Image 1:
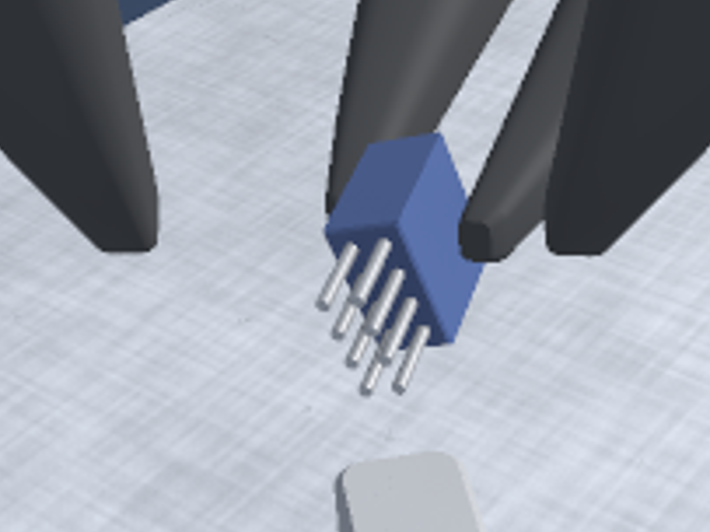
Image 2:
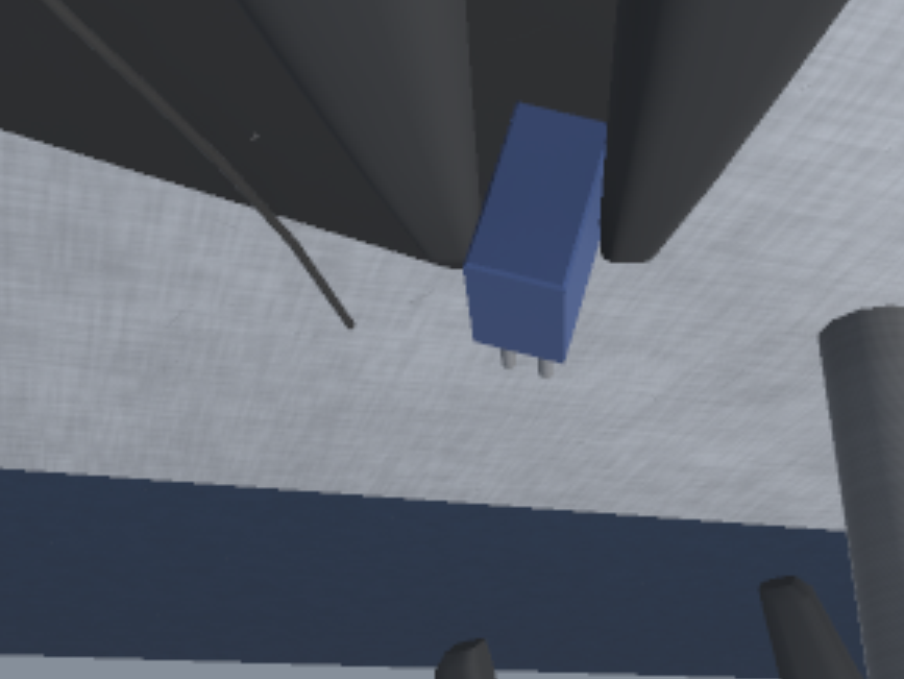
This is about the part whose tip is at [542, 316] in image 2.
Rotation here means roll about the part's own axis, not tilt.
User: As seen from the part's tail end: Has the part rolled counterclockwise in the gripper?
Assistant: No
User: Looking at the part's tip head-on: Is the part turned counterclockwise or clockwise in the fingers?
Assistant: Counterclockwise
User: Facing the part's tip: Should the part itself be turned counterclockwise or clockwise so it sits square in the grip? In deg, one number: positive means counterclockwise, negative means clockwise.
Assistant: -15
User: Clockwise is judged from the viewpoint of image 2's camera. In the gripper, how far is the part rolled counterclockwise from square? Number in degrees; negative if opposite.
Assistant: -15
